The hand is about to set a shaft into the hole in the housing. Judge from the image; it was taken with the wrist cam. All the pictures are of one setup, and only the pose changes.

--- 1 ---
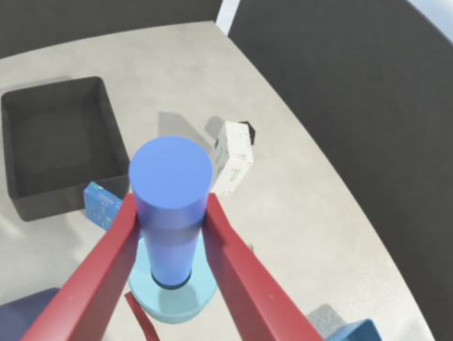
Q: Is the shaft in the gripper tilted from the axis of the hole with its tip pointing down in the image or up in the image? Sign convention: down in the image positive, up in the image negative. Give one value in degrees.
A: 0
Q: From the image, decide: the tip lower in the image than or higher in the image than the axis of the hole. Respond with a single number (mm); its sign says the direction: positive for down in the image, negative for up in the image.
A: 0
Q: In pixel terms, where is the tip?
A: (171, 265)

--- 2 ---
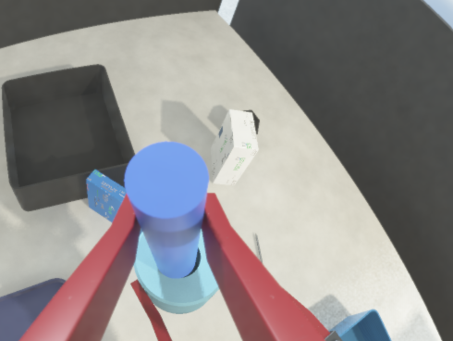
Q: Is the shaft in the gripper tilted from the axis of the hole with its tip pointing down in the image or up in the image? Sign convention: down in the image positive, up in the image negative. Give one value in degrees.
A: -2
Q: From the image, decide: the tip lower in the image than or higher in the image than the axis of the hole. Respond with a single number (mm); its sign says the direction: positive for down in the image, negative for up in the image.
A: 2
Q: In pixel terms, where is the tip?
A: (175, 259)

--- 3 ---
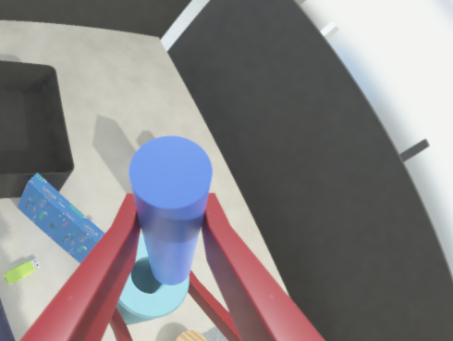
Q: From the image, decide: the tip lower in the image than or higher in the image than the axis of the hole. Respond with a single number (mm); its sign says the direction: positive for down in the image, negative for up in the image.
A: 1
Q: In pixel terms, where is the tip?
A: (171, 265)

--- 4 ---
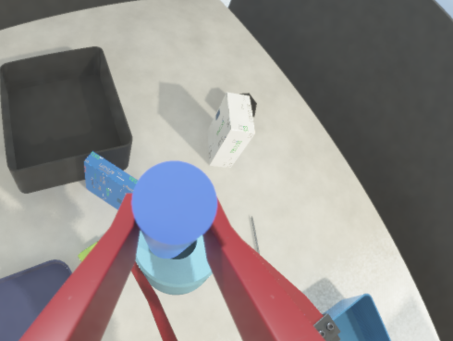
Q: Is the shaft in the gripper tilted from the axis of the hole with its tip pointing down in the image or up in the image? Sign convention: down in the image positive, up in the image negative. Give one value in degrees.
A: -8
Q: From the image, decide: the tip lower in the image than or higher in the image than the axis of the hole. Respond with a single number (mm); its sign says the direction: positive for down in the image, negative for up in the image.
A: 1
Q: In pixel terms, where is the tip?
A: (166, 239)

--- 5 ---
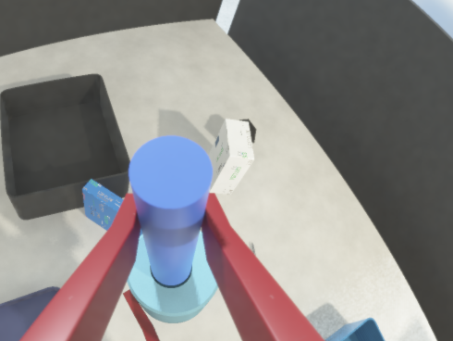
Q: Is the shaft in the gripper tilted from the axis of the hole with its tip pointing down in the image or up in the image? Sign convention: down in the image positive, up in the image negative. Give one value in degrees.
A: 0
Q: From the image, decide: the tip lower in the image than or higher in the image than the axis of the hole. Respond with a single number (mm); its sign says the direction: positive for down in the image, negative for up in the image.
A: 0
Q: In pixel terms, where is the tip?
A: (171, 265)

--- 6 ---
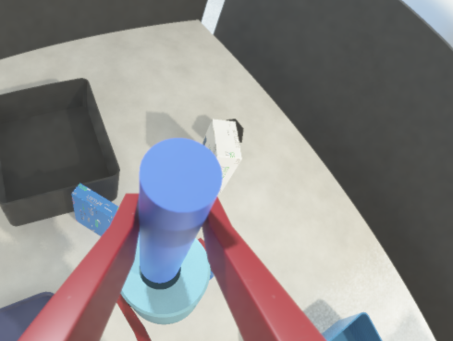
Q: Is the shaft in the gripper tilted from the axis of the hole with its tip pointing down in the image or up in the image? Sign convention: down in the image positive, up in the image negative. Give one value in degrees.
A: -1
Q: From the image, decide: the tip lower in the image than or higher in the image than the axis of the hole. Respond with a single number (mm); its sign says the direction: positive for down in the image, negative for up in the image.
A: -2
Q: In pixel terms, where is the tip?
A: (159, 263)

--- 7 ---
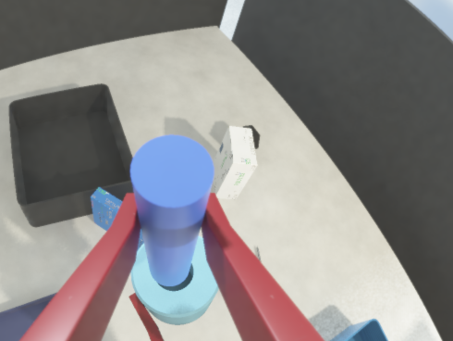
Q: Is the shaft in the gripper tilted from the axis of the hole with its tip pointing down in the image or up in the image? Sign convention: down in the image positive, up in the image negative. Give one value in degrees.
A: 0
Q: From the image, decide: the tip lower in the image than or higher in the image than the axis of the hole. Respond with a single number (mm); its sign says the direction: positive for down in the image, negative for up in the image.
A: 1
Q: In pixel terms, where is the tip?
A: (169, 266)

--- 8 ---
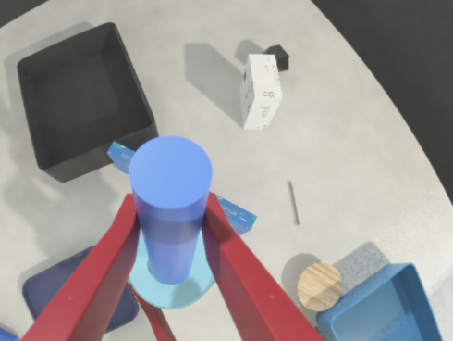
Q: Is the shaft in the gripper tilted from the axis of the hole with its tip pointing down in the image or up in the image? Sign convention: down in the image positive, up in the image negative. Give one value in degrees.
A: 17
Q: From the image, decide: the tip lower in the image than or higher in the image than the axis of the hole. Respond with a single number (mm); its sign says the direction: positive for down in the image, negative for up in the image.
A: 0
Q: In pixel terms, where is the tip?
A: (171, 265)
